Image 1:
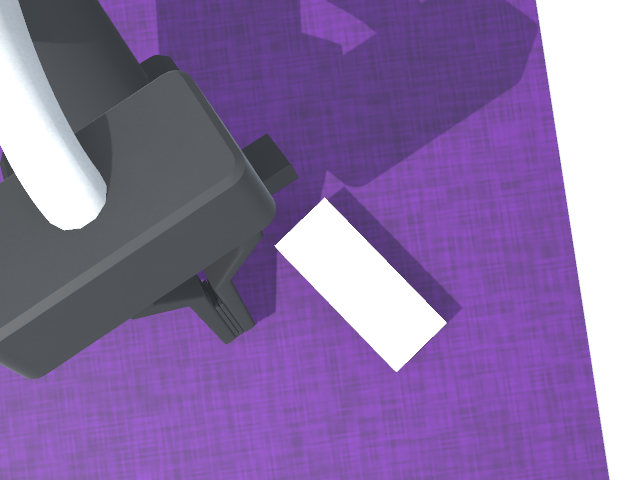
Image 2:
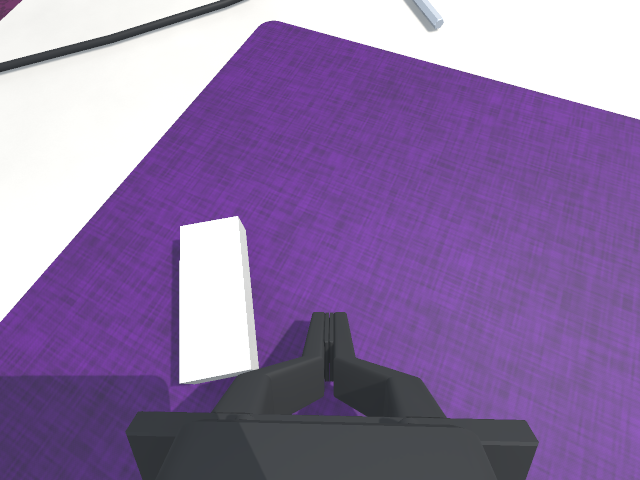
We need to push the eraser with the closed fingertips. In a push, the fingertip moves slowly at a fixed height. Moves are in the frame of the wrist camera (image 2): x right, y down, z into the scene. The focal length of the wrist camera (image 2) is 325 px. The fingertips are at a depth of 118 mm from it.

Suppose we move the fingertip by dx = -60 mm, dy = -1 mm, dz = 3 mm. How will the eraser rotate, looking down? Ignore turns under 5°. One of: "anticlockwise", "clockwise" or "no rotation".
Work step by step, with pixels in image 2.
The push goes from (329, 331) to (168, 326).
In image 2, it goes mostly left.
The center of mass is at (217, 295).
The push's line passes below the center of mass.
Pushing left, below the center of mass, turns it clockwise.
Answer: clockwise
